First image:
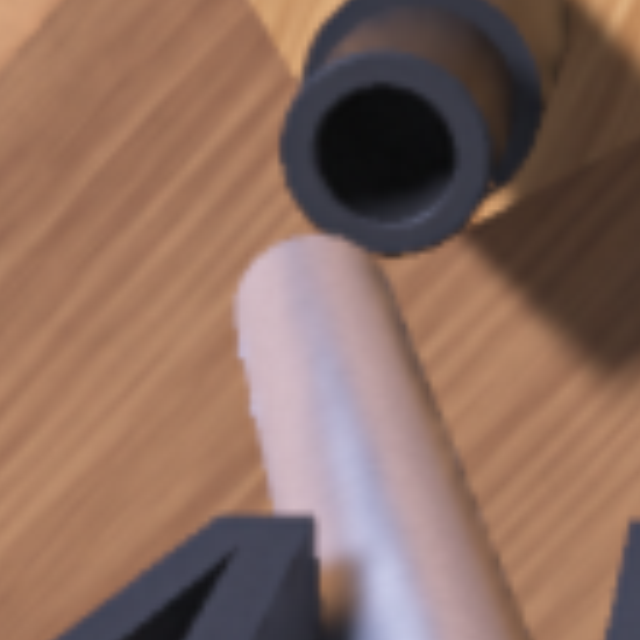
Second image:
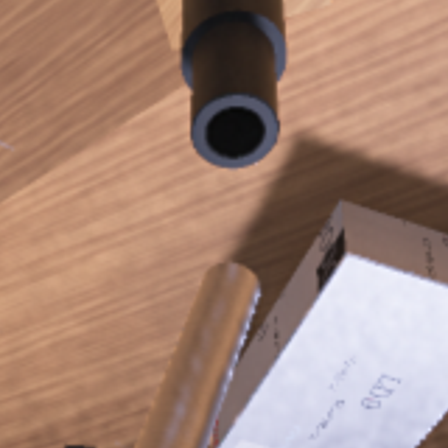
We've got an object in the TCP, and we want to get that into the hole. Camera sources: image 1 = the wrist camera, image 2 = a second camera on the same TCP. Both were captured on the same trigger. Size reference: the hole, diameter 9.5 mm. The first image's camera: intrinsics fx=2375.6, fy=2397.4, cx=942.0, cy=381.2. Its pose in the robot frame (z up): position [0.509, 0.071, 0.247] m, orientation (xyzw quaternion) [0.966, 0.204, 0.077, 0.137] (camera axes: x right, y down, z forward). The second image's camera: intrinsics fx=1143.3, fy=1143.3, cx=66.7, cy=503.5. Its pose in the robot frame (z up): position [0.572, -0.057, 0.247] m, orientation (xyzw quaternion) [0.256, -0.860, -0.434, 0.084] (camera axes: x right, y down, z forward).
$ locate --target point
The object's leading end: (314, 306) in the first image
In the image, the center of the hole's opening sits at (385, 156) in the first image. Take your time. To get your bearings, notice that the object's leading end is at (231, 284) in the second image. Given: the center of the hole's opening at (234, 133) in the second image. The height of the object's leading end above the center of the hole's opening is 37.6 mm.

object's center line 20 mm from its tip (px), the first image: (355, 443)
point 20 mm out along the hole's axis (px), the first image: (343, 224)
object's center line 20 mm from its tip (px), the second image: (199, 370)
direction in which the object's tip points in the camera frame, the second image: [0.31, -0.69, 0.65]
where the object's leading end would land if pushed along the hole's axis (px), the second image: (229, 130)
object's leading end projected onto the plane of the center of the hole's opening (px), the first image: (399, 160)

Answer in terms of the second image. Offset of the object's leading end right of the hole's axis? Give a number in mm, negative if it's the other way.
-0.8

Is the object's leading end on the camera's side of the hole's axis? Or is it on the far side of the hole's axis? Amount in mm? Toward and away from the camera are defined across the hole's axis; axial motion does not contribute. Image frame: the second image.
0.6 mm to the camera's side

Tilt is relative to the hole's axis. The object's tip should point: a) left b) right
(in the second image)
a

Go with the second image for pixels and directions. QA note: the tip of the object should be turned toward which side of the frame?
Left

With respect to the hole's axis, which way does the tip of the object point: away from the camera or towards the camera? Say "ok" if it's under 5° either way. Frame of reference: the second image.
away

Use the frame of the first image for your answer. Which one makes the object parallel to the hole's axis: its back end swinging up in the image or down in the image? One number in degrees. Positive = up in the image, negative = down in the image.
4
